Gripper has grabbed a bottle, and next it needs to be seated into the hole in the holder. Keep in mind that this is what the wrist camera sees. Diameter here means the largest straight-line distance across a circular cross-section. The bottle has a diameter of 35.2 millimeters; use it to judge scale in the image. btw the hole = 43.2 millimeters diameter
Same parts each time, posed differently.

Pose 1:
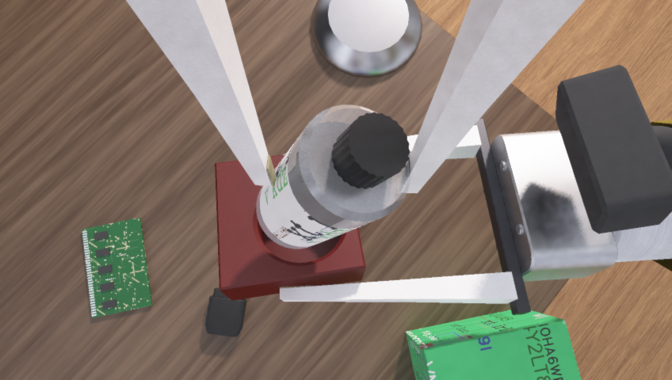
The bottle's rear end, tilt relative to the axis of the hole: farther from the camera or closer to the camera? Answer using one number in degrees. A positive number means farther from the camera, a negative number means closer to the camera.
-13

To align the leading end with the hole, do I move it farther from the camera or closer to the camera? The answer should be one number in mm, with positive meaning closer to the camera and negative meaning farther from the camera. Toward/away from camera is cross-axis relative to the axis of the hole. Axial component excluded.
-3.4

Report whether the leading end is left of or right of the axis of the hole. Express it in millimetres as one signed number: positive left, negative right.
+1.9

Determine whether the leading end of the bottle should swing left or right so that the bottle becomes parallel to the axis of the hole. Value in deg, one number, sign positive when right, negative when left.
+17
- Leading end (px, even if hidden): [295, 209]
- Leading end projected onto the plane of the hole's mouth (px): [298, 225]
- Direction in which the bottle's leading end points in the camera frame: [-0.35, 0.25, 0.90]

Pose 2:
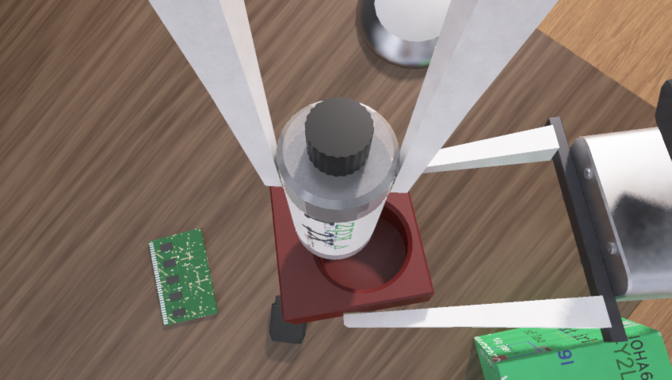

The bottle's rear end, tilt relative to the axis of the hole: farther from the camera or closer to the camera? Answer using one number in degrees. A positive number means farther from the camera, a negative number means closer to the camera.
-3

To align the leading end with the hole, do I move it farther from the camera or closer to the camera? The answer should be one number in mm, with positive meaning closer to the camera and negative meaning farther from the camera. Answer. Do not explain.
+9.2

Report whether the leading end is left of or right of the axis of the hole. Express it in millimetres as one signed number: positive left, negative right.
+8.9

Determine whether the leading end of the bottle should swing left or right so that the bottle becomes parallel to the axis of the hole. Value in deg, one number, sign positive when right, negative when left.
+7
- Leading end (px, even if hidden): [334, 221]
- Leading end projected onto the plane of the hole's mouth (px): [337, 229]
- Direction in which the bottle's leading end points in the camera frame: [-0.02, 0.36, 0.93]

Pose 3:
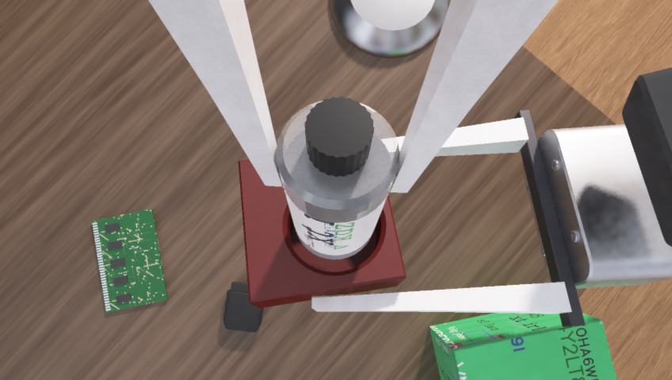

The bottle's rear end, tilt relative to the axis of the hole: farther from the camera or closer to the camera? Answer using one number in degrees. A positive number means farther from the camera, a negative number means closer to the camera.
0

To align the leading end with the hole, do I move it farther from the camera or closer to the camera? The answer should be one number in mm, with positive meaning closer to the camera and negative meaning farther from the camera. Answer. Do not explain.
0.0

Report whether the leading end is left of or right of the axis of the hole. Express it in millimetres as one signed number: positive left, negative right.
0.0

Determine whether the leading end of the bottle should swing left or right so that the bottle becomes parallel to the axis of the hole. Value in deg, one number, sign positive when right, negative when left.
0
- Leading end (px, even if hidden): [334, 221]
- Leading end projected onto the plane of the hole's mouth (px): [334, 223]
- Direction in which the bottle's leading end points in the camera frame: [-0.02, 0.36, 0.93]

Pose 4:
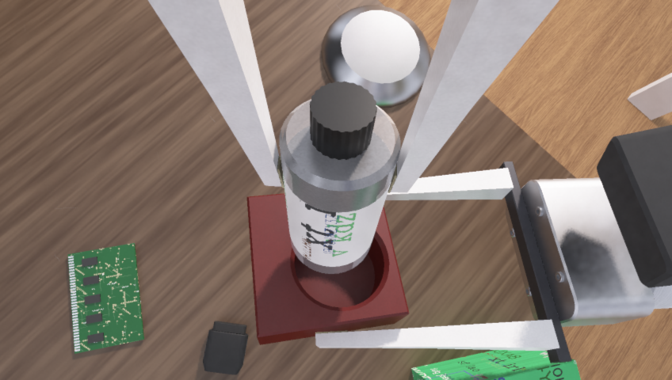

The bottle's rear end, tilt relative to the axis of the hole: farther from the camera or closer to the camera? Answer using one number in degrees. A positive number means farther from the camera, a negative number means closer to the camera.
+2

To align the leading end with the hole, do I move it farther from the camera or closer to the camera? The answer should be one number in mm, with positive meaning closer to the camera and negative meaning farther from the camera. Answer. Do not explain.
+2.4

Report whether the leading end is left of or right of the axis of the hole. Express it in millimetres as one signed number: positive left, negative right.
+7.7

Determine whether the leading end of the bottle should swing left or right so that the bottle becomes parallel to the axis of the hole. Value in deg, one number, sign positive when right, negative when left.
-5
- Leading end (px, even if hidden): [330, 236]
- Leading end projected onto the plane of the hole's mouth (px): [326, 249]
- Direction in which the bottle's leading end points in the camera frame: [-0.05, 0.51, 0.86]

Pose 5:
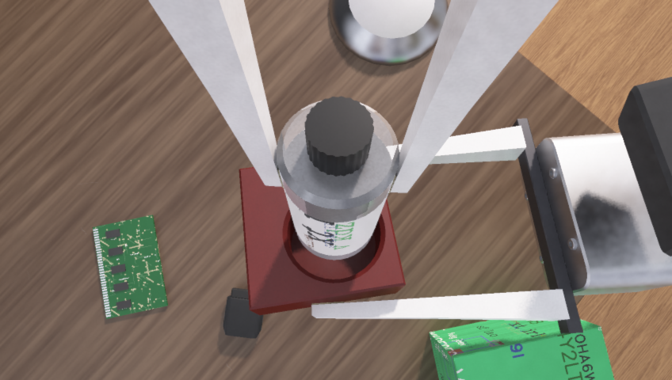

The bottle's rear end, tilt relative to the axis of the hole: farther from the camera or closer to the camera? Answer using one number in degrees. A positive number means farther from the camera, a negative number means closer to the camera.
0

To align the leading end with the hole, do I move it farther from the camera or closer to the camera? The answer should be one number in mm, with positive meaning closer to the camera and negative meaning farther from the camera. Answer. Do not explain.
+2.5

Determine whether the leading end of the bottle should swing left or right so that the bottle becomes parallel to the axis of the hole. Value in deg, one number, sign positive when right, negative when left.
0
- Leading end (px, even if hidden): [334, 221]
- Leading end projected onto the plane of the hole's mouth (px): [334, 225]
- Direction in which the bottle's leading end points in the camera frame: [-0.02, 0.37, 0.93]

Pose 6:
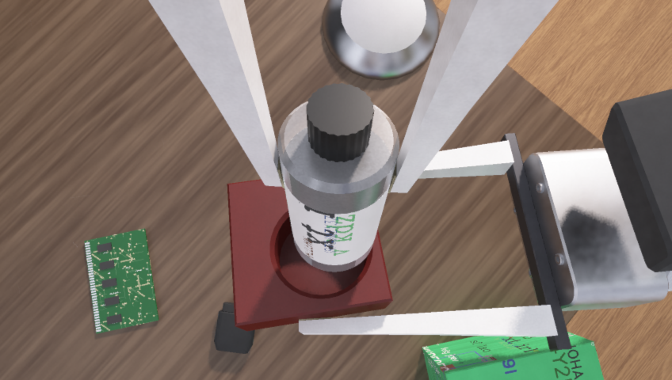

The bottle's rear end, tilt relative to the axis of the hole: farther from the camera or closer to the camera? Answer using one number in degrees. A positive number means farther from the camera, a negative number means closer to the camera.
+6

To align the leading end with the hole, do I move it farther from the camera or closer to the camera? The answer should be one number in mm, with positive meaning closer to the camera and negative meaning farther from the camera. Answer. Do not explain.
+2.7

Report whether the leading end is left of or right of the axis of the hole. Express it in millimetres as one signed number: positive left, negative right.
-5.6

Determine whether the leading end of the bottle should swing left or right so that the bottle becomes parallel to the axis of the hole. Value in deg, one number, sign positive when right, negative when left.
0
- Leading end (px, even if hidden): [333, 234]
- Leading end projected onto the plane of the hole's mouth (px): [333, 240]
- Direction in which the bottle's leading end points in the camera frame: [-0.02, 0.49, 0.87]

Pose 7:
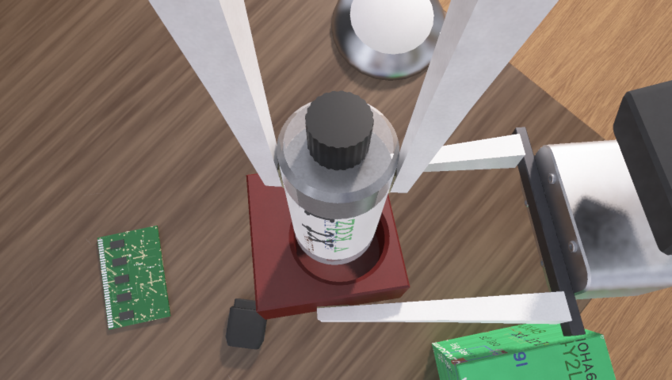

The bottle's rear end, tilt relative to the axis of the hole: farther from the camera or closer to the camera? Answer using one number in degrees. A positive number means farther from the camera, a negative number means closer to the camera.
0

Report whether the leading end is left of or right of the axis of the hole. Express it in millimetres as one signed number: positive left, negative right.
+2.5

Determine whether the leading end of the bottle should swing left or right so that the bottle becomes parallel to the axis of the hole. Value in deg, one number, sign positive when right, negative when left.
0
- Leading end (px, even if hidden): [334, 226]
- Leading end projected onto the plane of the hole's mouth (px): [334, 234]
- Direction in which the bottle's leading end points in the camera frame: [-0.02, 0.42, 0.91]

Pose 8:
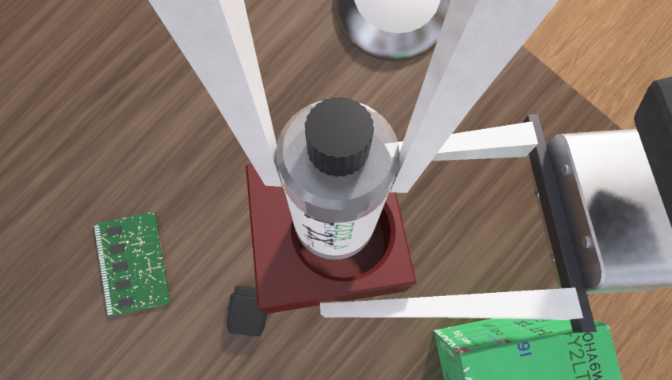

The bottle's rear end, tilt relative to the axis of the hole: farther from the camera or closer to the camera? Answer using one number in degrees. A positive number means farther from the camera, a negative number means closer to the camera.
0

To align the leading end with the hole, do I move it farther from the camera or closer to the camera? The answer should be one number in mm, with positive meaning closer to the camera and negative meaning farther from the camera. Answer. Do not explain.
+2.1

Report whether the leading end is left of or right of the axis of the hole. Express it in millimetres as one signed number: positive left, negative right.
+4.3

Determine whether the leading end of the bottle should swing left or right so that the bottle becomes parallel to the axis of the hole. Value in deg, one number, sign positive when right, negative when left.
0
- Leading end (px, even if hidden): [334, 221]
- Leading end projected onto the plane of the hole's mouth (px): [334, 222]
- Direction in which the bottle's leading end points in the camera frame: [-0.02, 0.36, 0.93]
